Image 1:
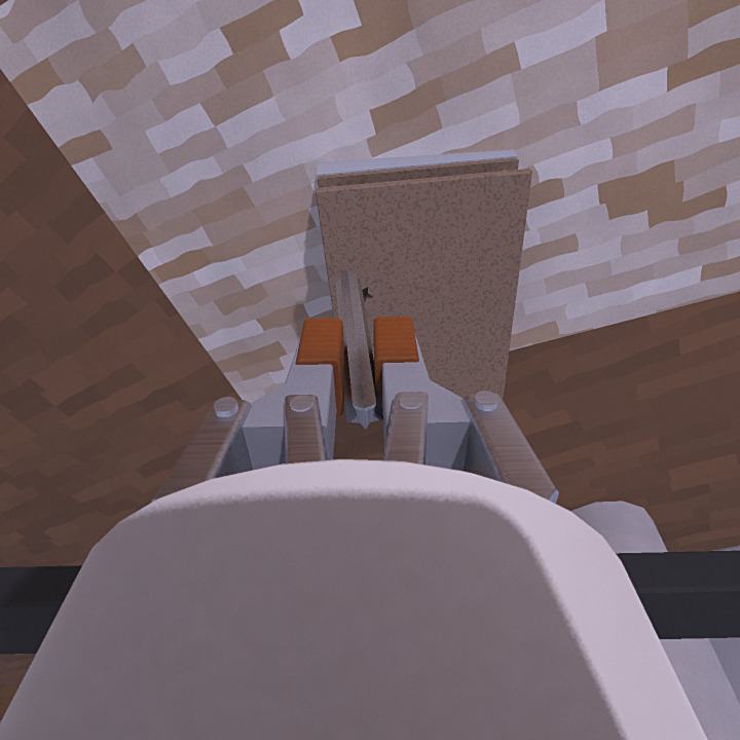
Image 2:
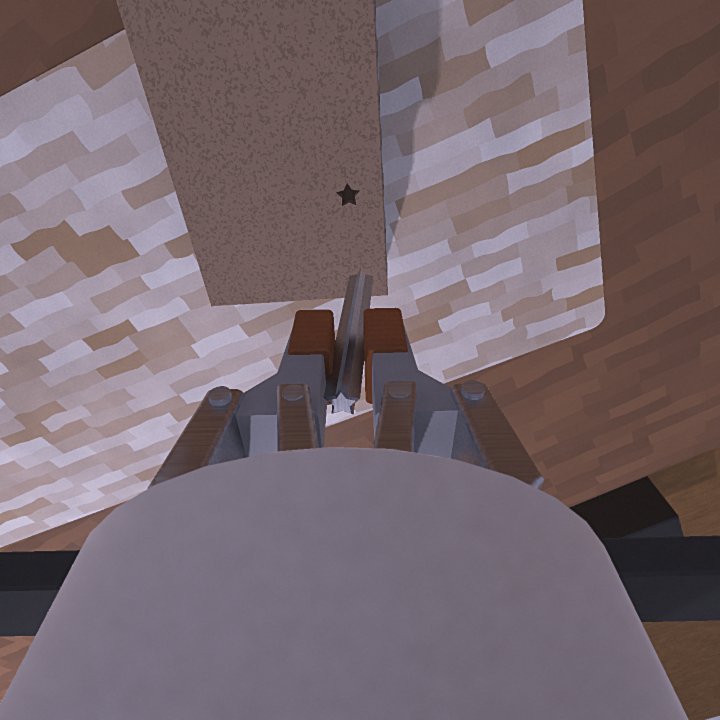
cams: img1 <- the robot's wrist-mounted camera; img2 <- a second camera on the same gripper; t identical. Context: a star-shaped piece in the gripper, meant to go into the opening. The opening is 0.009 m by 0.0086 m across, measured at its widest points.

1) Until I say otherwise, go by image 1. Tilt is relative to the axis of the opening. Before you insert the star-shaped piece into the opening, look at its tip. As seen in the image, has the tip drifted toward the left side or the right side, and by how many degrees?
The left side, 3 degrees
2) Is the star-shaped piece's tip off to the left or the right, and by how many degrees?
The left, 3°
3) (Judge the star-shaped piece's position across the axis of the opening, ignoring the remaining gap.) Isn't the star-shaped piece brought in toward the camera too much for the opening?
Yes
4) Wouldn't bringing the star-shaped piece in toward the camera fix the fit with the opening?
No
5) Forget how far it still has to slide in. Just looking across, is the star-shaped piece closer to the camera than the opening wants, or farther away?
closer
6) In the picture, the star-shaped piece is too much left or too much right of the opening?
Too much left
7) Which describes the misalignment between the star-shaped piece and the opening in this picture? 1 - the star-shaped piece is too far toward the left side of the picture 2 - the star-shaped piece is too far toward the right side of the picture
1
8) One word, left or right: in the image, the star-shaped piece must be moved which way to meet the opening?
right
